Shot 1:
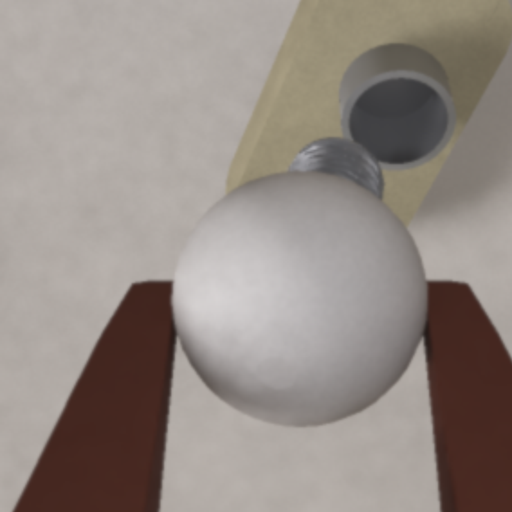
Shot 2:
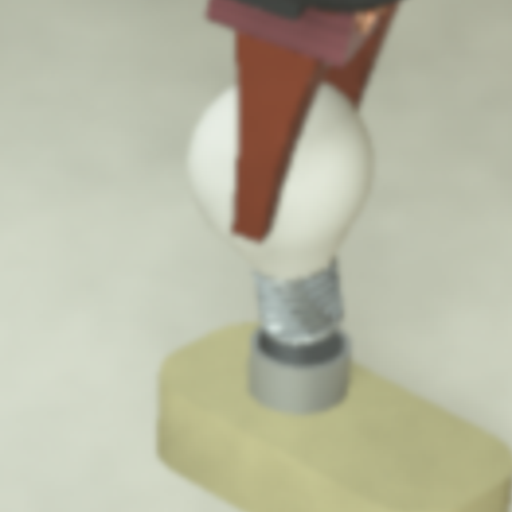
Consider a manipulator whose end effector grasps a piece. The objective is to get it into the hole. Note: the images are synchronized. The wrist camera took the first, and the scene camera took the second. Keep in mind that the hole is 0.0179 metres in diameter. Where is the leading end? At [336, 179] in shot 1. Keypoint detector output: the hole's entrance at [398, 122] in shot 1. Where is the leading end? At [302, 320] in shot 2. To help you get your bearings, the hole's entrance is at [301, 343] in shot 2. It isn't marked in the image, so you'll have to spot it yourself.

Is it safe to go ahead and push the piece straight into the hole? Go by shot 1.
Not yet. Swing the piece's tail end 9° to the right and 8° further from the camera, pivoting on its leading end. Move the piece 11.9 mm to the right and 2.4 mm nearer to the camera. Then push it straight in.
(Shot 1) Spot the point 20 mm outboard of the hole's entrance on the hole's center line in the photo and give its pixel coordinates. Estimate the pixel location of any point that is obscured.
[408, 183]
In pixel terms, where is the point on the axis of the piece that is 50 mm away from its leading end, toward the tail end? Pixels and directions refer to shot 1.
[284, 347]
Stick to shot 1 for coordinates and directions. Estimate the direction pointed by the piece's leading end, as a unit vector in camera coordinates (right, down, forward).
[0.16, -0.47, 0.87]
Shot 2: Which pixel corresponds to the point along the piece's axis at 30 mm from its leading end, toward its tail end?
[285, 199]
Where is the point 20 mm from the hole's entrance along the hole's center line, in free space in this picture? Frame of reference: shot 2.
[307, 259]
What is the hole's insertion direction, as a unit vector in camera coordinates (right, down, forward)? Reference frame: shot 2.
[0.02, 0.80, 0.60]
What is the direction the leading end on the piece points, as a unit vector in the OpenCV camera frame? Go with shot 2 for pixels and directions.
[0.20, 0.72, 0.66]
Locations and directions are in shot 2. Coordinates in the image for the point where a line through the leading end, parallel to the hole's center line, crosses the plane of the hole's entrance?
[298, 374]
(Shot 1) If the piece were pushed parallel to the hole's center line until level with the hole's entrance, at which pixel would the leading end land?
[334, 140]
